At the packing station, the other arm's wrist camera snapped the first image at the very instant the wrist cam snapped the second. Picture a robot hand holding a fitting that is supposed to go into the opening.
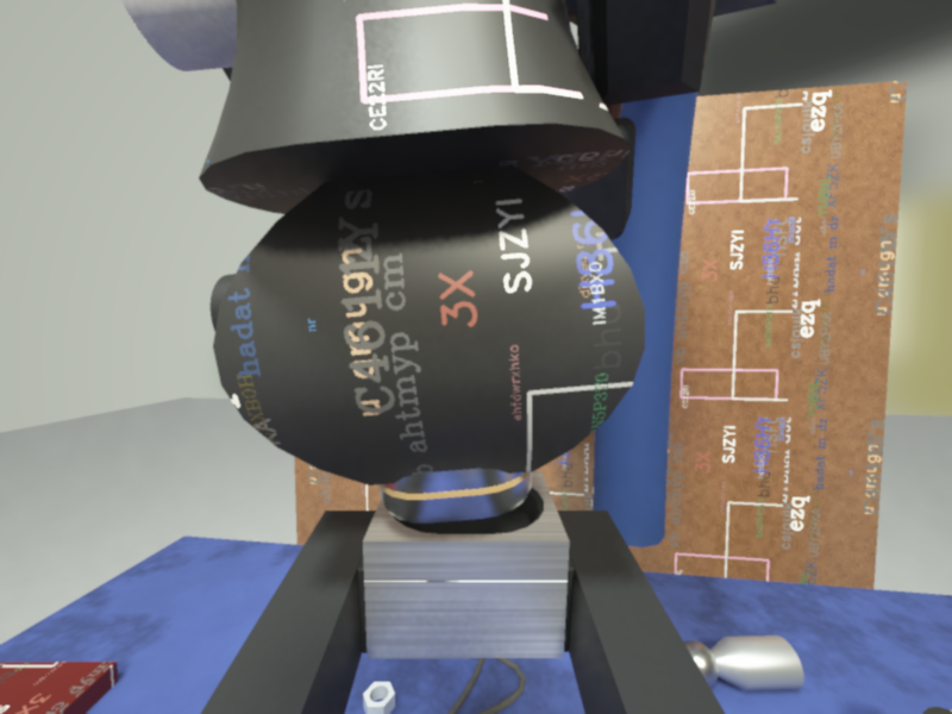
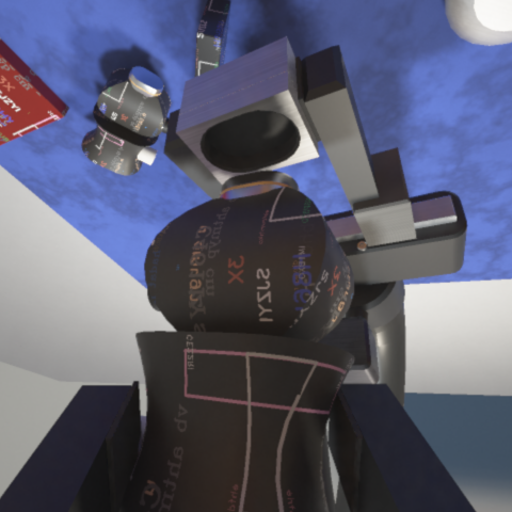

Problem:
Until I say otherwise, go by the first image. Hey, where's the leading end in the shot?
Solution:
(457, 491)
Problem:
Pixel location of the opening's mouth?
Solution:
(467, 500)
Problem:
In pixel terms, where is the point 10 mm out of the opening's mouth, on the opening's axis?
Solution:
(467, 455)
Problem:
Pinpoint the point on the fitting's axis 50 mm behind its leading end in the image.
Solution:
(426, 197)
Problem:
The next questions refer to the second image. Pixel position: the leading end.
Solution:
(259, 187)
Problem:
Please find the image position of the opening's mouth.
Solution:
(249, 144)
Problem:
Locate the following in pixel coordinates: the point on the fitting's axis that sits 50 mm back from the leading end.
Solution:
(242, 342)
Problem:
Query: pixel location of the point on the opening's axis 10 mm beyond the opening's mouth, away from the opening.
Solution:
(248, 169)
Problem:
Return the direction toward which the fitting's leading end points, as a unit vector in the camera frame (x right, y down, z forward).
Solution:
[0.11, -0.90, 0.42]
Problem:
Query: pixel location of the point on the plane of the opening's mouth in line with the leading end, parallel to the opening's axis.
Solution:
(260, 168)
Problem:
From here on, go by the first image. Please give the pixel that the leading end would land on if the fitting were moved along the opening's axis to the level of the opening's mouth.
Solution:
(457, 533)
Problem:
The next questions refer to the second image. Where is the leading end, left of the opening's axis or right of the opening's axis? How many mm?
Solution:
right, 3.8 mm
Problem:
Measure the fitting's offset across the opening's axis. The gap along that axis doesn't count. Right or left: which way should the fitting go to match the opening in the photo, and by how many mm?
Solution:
Left, 3.8 mm
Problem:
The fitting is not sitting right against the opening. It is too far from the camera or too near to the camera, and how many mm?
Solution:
Too far from the camera, by 11.3 mm.
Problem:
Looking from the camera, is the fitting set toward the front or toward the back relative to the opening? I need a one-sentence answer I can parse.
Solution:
It is set toward the back.
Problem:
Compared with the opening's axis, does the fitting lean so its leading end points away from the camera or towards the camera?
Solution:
towards
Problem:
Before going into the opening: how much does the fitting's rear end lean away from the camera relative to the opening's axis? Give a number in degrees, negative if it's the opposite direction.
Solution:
4
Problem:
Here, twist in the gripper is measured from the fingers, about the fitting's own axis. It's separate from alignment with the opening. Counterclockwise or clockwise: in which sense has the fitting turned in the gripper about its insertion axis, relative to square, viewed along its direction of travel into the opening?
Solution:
Counterclockwise
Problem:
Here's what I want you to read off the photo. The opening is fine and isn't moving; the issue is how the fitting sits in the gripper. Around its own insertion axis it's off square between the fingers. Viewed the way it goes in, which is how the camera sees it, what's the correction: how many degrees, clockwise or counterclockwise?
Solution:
28 degrees clockwise
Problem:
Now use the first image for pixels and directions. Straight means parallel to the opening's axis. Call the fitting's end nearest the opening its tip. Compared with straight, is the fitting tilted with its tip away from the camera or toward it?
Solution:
It's tilted with its tip away from the camera.
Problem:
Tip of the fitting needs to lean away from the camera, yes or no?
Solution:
No
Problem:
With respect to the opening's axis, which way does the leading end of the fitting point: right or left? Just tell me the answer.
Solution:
right
